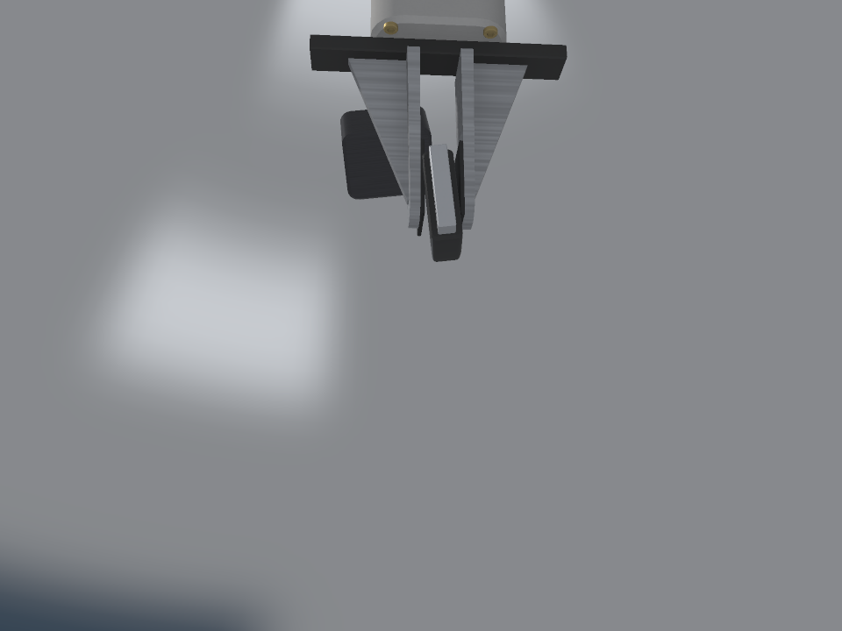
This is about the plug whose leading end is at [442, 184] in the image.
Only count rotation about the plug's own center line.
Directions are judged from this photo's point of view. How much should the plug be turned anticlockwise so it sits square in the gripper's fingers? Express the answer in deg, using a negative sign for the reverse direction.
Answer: -5.8
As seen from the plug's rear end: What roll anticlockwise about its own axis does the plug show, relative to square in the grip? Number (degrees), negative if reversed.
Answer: -5.8
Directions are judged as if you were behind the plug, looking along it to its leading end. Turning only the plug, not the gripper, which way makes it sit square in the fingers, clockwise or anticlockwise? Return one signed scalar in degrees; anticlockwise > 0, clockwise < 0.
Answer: 5.8
